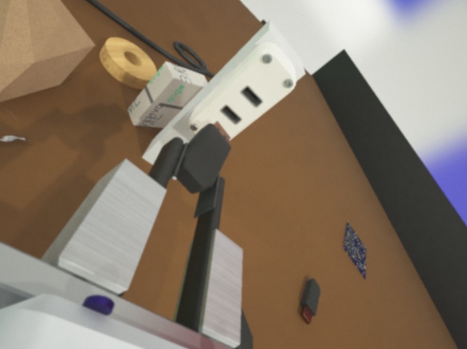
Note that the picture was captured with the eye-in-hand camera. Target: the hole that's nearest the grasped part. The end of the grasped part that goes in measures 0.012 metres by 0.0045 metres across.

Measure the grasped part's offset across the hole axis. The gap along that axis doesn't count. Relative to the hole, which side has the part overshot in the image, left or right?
Left
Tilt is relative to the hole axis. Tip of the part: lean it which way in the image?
Left
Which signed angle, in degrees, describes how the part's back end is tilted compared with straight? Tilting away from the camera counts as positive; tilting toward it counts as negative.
-9°
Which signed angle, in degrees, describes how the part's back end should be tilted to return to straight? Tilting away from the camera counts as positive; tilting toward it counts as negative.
+9°
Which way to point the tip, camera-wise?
Toward the camera.
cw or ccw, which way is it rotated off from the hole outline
cw
